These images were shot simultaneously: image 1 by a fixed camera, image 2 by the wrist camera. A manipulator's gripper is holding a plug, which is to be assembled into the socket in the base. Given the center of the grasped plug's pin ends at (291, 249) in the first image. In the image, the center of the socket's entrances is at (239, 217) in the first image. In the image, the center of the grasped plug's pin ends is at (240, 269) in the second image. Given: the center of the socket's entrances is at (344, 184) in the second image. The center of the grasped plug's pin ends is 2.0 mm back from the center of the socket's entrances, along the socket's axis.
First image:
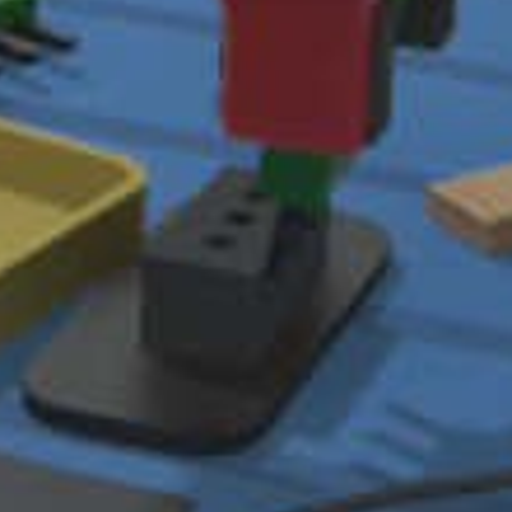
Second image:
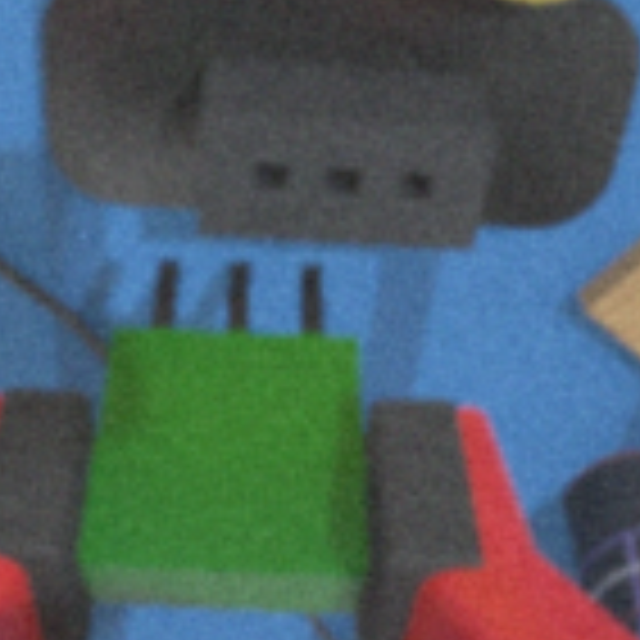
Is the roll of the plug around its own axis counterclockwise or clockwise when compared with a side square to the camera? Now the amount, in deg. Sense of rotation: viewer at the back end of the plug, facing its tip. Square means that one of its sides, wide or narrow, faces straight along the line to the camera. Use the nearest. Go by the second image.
counterclockwise, 2°
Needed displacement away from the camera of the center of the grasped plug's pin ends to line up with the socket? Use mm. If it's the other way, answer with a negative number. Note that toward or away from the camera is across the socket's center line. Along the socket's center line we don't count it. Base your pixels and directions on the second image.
-9.6
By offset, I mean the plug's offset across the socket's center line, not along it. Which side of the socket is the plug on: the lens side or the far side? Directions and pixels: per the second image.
the far side
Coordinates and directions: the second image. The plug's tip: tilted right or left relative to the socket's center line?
right
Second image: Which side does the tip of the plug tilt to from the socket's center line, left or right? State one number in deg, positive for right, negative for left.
2
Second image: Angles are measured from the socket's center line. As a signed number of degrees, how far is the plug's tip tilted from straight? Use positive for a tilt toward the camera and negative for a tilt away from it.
+10°
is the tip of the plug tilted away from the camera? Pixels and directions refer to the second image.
no
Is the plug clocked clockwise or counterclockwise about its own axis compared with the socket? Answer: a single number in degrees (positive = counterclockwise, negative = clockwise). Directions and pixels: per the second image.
2
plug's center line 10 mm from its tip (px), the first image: (307, 182)
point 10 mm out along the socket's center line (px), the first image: (243, 148)
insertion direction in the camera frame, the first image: [-0.06, 0.96, 0.27]
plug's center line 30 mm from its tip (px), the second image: (227, 499)
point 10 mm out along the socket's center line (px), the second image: (350, 237)
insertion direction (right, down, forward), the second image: [0.04, -0.59, 0.81]
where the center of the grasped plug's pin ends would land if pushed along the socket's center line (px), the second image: (240, 258)
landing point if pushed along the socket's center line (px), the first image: (290, 263)
